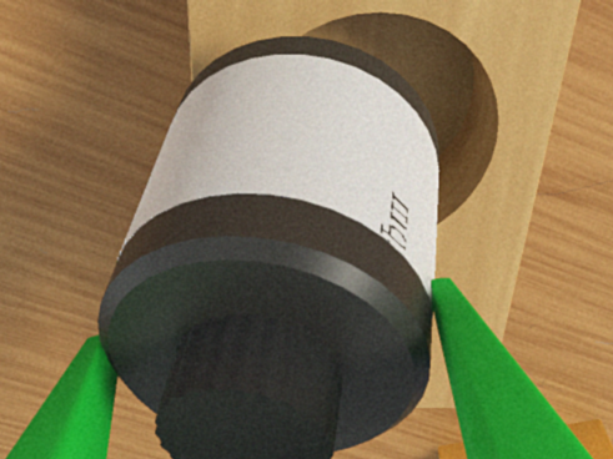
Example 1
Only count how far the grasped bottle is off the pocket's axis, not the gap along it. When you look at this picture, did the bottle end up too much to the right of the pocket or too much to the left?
left

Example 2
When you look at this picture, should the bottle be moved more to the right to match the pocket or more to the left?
right

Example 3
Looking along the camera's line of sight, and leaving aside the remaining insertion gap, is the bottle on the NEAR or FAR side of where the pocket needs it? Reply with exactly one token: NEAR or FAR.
NEAR

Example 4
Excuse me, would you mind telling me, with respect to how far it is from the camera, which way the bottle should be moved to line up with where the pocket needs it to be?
Farther from the camera

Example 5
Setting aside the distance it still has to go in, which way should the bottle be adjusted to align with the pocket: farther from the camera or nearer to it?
Farther

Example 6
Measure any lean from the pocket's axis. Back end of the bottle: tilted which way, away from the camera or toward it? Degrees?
Away from the camera, 8°

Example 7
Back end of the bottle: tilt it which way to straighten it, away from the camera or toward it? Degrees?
Toward the camera, 8°

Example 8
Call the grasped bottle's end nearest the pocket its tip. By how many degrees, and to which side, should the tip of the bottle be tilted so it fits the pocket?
12° to the left
